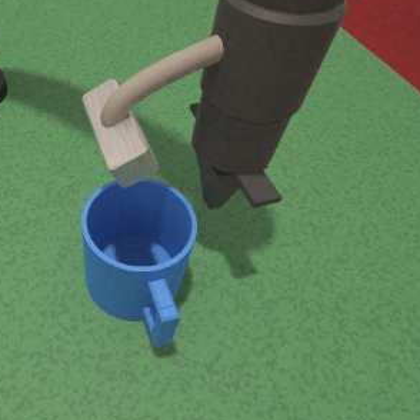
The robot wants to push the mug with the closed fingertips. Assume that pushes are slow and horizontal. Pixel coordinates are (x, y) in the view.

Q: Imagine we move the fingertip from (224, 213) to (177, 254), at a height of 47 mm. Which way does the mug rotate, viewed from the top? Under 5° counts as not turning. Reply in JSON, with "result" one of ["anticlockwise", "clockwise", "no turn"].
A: {"result": "clockwise"}
